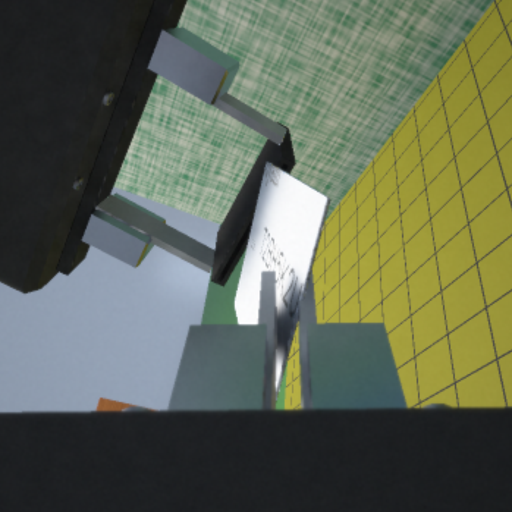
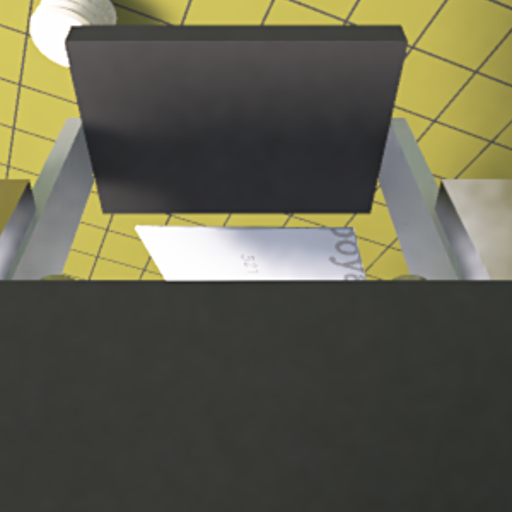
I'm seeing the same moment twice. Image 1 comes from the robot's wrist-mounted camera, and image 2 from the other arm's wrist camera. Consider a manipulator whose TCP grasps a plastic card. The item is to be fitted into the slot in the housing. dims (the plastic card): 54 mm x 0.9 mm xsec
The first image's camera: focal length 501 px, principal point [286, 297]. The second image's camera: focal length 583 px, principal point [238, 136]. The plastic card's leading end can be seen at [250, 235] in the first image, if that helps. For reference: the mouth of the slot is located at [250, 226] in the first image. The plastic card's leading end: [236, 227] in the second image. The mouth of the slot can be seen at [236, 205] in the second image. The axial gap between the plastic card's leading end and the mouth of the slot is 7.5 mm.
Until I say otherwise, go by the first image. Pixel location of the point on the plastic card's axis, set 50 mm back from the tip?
[270, 275]

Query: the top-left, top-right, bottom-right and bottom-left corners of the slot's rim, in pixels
[283, 164], [288, 166], [222, 281], [217, 279]

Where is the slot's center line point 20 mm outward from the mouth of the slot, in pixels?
[250, 252]

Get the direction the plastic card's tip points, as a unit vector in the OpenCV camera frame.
[-0.17, -0.33, 0.93]

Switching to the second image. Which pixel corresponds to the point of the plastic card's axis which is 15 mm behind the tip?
[253, 265]

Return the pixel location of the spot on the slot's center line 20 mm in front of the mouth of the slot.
[236, 260]

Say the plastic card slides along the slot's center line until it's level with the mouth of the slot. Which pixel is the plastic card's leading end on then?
[236, 205]

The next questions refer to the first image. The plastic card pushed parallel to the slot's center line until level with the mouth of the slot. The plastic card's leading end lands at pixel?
[250, 226]

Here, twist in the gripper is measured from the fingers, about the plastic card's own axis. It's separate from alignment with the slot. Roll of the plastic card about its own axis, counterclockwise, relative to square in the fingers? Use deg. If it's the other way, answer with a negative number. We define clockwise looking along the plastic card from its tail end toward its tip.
-15

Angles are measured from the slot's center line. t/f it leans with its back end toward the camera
true

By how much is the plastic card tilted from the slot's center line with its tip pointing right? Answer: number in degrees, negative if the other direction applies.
-6

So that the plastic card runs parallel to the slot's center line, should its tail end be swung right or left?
Left

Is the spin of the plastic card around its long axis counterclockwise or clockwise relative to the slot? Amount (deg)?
Counterclockwise, 14°
